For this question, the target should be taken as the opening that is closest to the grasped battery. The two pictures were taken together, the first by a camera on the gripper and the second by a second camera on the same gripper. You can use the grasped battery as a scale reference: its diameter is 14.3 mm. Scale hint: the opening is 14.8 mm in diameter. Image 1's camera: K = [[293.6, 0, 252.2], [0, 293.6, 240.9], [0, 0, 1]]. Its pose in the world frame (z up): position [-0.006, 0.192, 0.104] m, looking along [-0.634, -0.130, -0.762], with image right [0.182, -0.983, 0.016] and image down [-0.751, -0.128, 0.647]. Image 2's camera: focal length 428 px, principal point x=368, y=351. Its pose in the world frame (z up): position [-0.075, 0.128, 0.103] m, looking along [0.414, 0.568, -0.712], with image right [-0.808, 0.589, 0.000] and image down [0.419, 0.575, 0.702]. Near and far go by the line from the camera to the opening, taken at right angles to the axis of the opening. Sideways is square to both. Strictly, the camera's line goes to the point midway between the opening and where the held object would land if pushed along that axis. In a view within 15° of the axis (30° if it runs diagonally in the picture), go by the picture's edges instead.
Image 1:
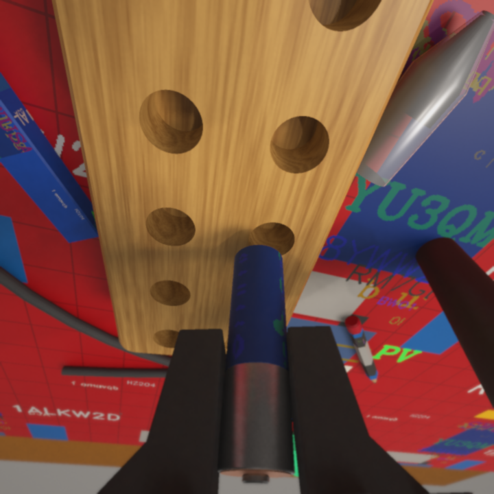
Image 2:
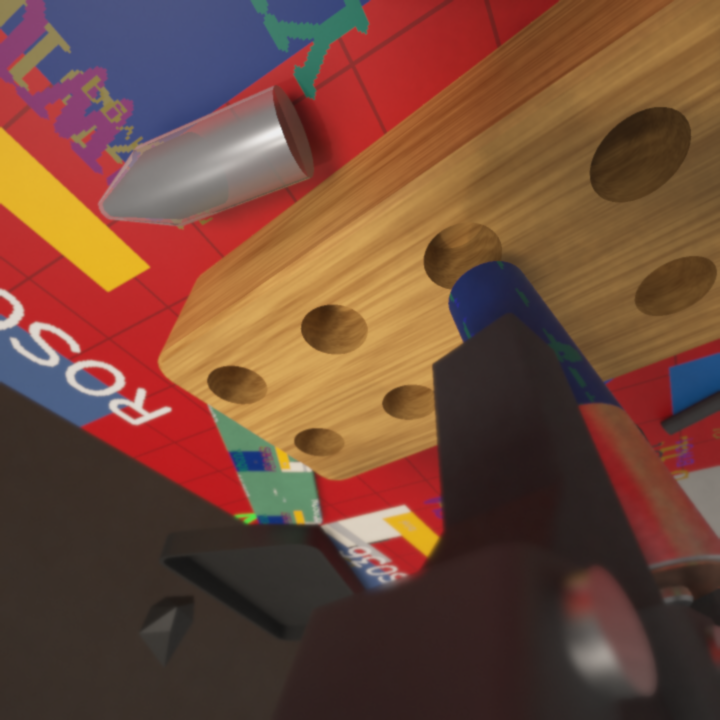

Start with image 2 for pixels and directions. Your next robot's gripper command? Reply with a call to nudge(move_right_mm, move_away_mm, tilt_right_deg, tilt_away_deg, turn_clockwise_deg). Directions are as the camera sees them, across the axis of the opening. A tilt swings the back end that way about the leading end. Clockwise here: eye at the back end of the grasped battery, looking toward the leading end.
nudge(-2.2, -3.8, -7, 1, 0)
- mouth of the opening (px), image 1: x=271, y=241
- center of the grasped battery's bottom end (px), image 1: x=258, y=259
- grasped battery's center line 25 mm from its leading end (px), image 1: x=257, y=341
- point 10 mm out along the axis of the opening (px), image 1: x=273, y=263
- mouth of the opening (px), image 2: x=462, y=258
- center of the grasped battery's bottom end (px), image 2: x=486, y=295
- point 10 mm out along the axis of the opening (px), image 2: x=471, y=290
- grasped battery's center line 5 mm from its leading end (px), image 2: x=495, y=311
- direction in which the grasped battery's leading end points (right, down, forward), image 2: [-0.11, -0.65, 0.75]
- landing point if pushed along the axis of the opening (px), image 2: x=478, y=270
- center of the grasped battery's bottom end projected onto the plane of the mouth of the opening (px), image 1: x=257, y=242

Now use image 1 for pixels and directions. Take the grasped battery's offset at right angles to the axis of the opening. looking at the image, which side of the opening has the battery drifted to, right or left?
left
